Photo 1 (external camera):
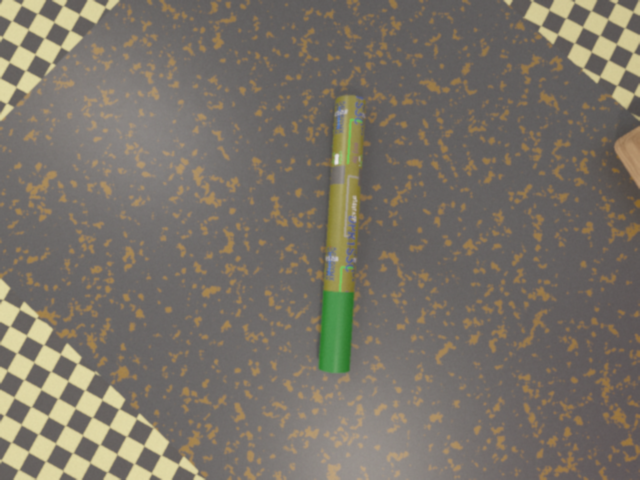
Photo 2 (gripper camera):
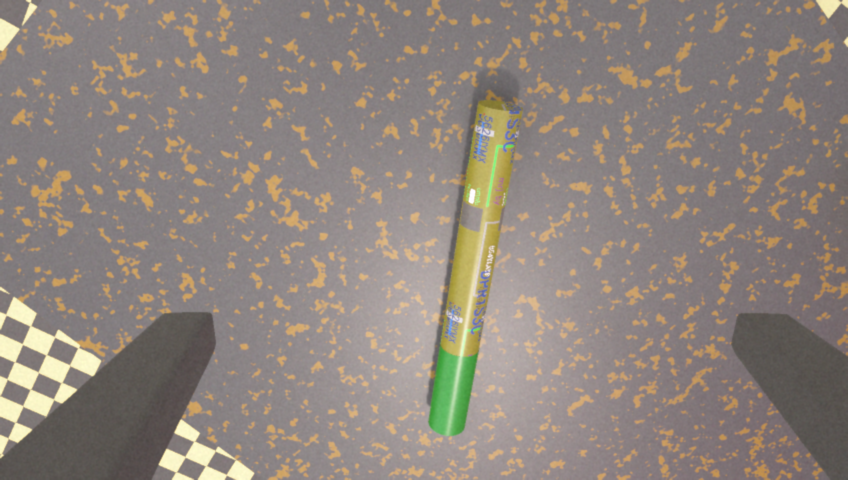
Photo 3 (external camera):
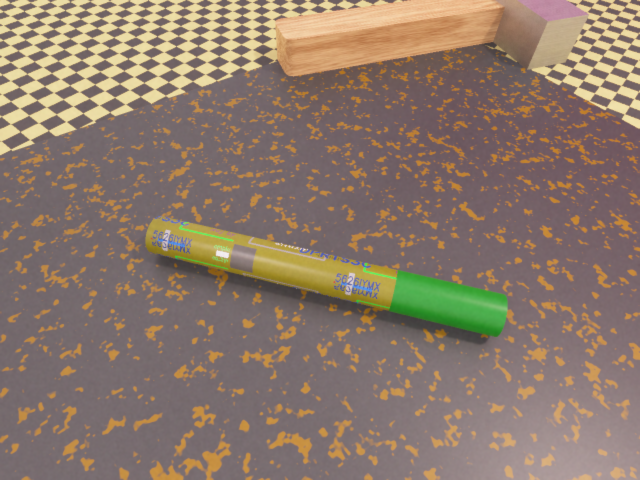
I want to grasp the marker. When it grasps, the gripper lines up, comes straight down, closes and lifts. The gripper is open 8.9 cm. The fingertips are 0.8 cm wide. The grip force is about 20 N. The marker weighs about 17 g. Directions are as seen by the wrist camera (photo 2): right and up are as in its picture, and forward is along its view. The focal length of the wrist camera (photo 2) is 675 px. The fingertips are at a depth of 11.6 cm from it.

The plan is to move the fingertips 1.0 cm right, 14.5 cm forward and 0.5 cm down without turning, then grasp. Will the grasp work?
No

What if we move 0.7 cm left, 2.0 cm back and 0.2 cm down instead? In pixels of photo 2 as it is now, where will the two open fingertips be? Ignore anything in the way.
(118, 362) and (749, 362)

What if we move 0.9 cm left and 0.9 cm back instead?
(138, 337) and (701, 337)

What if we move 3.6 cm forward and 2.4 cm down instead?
(264, 415) and (660, 415)

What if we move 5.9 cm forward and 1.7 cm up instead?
(285, 232) and (629, 233)

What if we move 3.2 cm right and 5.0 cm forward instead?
(410, 302) and (773, 303)

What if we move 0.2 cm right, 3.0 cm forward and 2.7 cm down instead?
(268, 438) and (682, 438)

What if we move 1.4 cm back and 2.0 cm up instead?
(185, 205) and (775, 207)
